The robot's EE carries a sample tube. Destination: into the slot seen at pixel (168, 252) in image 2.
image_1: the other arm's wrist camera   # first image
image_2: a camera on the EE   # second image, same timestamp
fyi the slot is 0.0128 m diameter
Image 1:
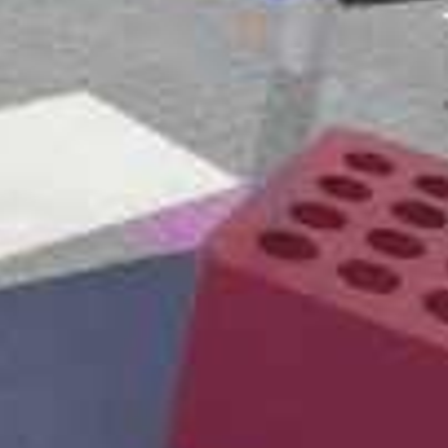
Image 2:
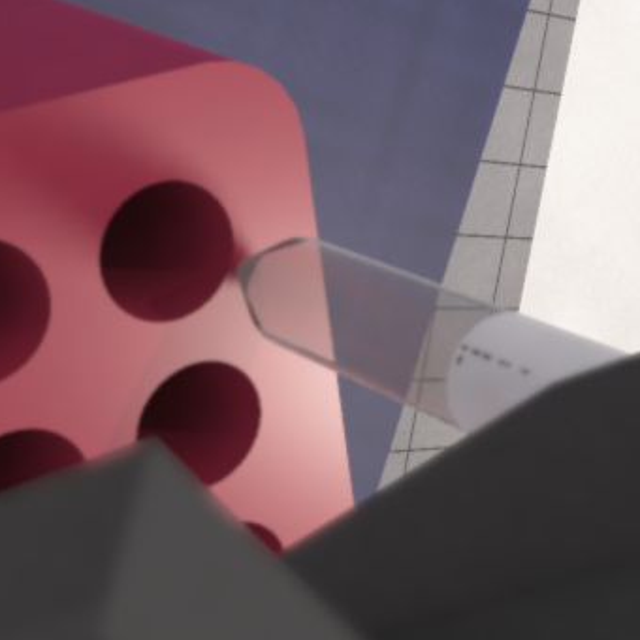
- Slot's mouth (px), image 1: (287, 245)
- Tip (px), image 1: (263, 225)
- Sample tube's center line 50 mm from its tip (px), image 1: (313, 9)
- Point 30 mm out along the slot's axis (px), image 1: (316, 111)
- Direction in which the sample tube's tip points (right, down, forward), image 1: [-0.15, 0.90, 0.42]
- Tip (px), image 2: (248, 271)
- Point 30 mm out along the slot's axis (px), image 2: (375, 356)
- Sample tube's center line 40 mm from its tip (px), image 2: (515, 382)
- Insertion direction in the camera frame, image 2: [-0.73, -0.32, 0.61]
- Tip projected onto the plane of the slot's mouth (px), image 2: (246, 270)
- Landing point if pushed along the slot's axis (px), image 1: (263, 226)
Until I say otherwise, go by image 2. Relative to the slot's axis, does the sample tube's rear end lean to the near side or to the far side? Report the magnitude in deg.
Near side, 5°
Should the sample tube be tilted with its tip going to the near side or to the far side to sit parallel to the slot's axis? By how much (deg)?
Near side, 5°
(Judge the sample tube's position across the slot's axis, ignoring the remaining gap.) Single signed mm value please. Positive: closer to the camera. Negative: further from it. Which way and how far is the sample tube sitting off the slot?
-8.0
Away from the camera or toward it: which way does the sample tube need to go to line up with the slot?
toward
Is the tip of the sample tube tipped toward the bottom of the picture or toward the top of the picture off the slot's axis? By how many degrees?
Down, 2°
